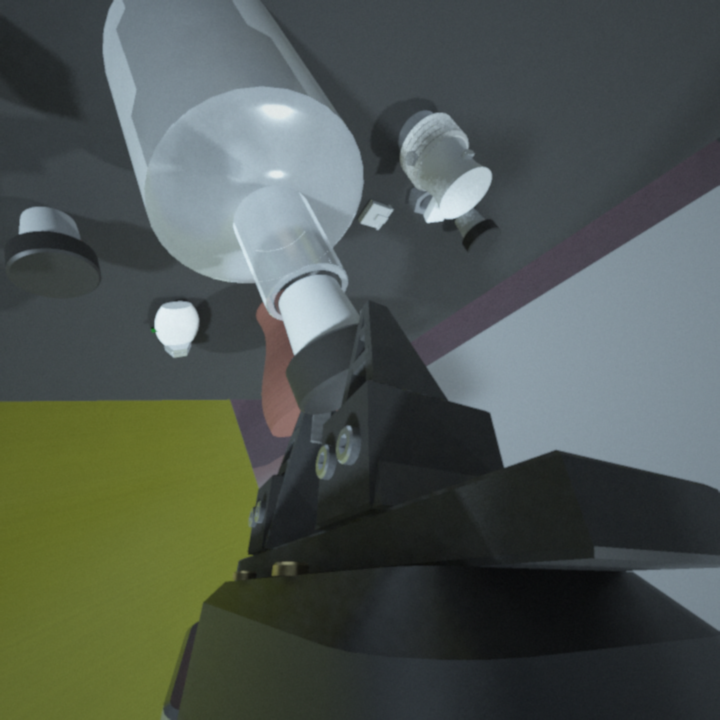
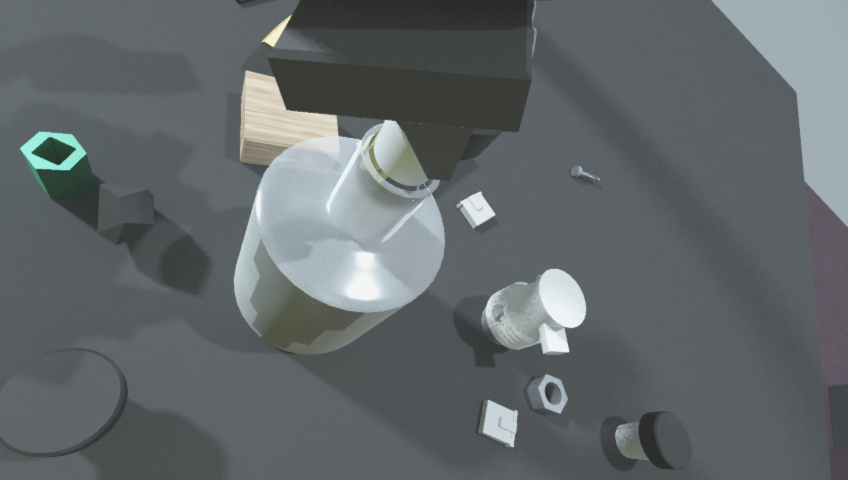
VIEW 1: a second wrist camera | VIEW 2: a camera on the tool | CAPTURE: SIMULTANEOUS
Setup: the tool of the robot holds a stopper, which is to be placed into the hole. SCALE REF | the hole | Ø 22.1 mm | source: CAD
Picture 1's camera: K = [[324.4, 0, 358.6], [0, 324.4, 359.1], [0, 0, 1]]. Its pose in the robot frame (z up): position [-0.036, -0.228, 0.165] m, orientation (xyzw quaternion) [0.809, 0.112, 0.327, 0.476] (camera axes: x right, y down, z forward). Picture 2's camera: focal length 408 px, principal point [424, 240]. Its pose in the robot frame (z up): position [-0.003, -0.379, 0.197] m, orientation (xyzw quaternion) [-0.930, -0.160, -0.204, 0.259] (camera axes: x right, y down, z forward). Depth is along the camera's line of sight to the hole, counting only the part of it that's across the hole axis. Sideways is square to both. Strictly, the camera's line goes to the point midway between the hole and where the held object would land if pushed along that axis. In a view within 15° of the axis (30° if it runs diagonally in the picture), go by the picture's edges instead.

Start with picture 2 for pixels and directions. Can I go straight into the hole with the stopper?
Yes. It's lined up and straight, so slide it straight in.
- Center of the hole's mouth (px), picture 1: [309, 295]
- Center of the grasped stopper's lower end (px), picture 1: [309, 296]
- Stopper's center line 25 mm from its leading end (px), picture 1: [342, 366]
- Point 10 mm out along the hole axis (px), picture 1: [321, 322]
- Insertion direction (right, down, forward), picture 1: [-0.42, -0.84, 0.33]
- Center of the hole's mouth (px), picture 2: [403, 158]
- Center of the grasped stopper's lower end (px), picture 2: [404, 158]
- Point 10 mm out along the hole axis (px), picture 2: [418, 138]
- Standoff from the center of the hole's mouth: 0.4 mm
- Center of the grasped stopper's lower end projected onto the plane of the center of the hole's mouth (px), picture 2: [403, 158]
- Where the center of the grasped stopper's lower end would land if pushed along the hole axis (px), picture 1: [309, 295]
